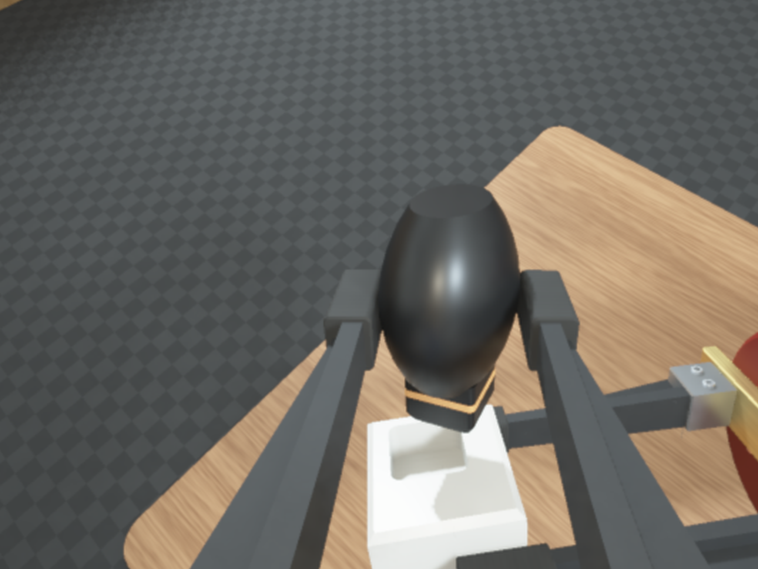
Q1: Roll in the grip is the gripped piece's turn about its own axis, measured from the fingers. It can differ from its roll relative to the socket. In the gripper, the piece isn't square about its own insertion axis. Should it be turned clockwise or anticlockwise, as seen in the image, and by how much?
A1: anticlockwise, 21.4°
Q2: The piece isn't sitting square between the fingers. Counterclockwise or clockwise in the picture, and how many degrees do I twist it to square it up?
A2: Counterclockwise, 21.4°
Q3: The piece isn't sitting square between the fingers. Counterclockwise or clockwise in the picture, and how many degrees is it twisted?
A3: Clockwise, 21.4°
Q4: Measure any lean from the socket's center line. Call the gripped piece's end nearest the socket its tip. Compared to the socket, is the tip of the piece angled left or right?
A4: Left.
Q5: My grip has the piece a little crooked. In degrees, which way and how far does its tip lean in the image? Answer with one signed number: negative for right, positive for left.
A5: 5.0°
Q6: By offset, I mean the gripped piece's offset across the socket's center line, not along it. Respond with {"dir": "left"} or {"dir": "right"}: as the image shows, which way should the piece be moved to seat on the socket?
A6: {"dir": "left"}
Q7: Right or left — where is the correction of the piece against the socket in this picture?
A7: Left
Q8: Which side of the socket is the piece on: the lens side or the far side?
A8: the lens side
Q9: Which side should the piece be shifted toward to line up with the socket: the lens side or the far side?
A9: the far side
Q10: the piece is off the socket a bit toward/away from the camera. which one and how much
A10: toward, 3.5 mm
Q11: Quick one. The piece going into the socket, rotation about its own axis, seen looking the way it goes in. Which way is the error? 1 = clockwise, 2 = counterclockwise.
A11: 1
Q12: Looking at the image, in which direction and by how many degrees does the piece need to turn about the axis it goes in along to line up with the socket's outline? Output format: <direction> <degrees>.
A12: counterclockwise 29.2
